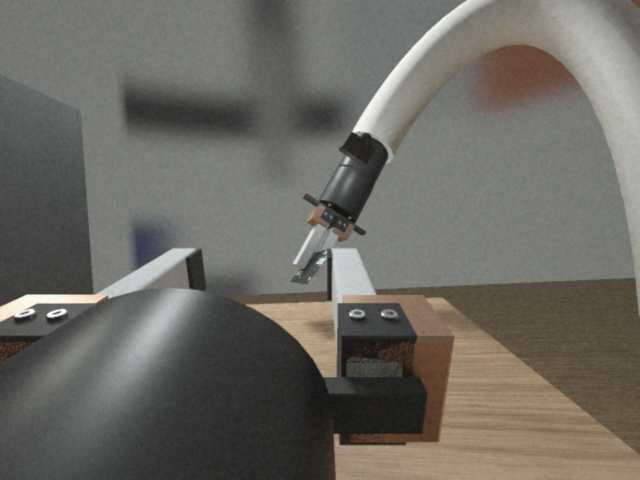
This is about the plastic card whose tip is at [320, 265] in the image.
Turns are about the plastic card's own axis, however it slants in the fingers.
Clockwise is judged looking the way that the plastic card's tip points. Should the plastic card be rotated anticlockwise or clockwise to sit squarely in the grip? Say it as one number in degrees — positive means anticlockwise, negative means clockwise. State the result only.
-9.9

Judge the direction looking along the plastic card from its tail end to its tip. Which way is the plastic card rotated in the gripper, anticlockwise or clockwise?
Anticlockwise
